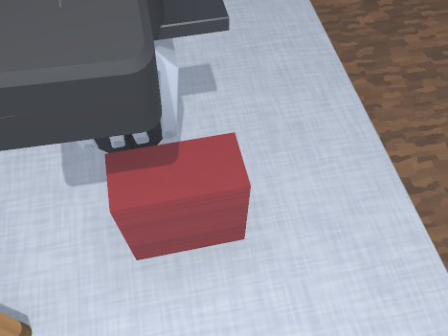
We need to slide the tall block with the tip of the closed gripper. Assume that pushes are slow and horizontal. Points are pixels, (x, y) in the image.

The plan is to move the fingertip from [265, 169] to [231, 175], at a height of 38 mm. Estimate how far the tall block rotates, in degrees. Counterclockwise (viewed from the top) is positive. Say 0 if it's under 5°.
0
